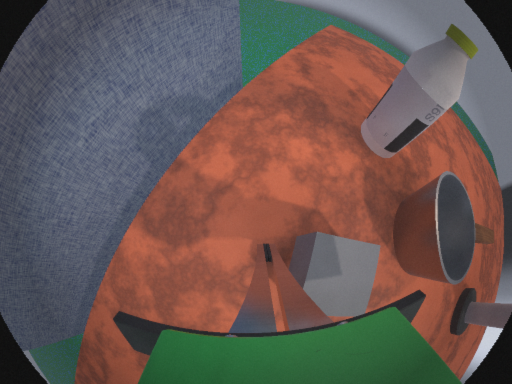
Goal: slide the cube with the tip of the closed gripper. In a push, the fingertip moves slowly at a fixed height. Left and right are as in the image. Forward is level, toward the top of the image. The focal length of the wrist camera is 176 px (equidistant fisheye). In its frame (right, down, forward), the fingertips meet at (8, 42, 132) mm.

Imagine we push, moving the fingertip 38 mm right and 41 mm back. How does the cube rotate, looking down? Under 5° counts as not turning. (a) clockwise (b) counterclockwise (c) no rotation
b
